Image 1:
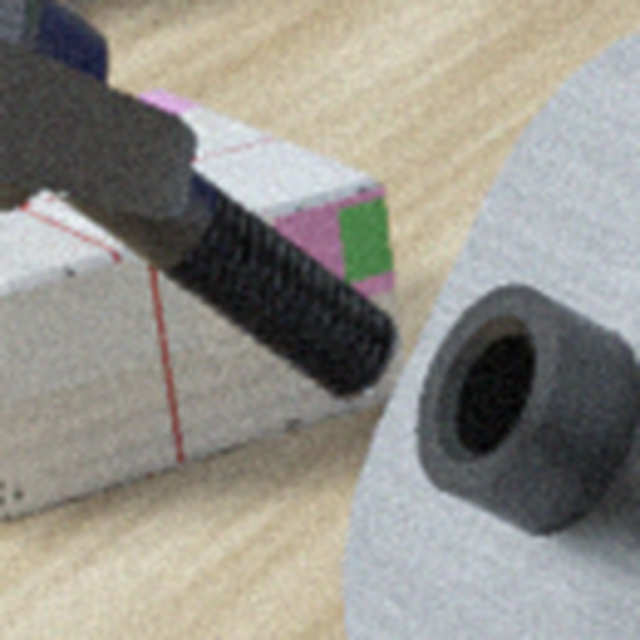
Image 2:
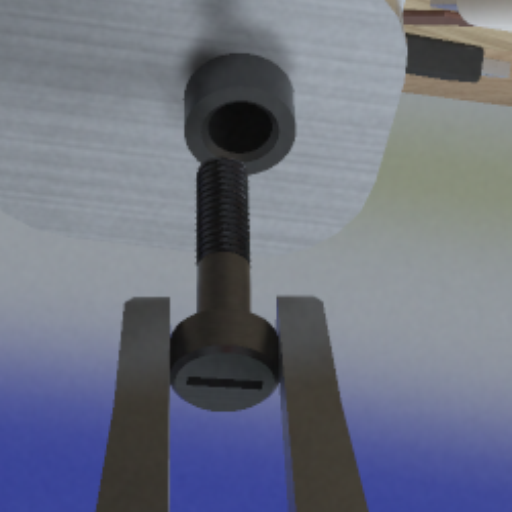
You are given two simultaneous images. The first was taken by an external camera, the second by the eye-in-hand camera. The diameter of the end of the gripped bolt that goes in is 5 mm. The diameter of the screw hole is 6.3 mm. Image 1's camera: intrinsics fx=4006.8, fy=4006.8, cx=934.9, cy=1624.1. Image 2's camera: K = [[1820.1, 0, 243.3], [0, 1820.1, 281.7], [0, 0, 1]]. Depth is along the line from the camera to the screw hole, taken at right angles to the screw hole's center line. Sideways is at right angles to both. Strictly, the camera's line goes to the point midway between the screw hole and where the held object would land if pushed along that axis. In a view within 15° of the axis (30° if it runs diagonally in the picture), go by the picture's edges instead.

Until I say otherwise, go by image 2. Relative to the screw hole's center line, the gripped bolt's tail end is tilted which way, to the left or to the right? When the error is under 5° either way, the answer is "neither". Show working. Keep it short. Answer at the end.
Tip at (222,172)
20 mm back along its center line: (224,340)
If it were straight, that would be at (225,318)
The difference has a component of 2.1 px to the left
At about 11.55 px/mm, that's 2.1 / 11.55 = 0.2 mm
Its tail end leans asin(0.2 / 20) = 1° that way, so its tip points to the right
Answer: neither
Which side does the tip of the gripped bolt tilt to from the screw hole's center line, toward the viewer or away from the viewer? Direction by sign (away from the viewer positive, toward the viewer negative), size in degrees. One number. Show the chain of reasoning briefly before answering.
If it were straight, the gripped bolt would be seen about 39° from end-on
It's seen about 47° from end-on
Its tail end leans 47 - 39 = 8° away from the viewer, so its tip points toward the viewer
Answer: -8
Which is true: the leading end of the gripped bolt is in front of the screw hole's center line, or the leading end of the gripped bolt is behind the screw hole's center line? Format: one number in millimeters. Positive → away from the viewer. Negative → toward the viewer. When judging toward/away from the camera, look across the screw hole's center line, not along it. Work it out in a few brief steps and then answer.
Image 2: tip at (222,172), screw hole at (240,132)
Image 1: tip at (364,358), screw hole at (485,389)
Let g be the gap along the axis, d the offset away from image 2's camera, and s the offset to the right in image 2
s ≈ -1.9 mm
In image 2 it looks 3.7 mm out along the axis: 0.61 g + 0.8 d + 0.01 s = 3.7
In image 1 it looks 5.8 mm out along the axis: 0.83 g + 0.09 d + 0.55 s = 5.8
Solving: g = 8.4 mm, d = -1.8 mm
Answer: -1.8
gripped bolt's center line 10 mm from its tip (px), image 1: (210,244)
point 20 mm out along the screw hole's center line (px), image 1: (159,221)
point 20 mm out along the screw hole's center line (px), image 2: (245,267)
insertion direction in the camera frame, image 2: [-0.02, -0.67, 0.74]
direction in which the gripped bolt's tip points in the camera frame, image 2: [-0.02, -0.77, 0.64]
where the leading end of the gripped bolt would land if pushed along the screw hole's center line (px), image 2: (220,119)
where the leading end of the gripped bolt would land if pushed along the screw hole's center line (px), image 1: (495,425)
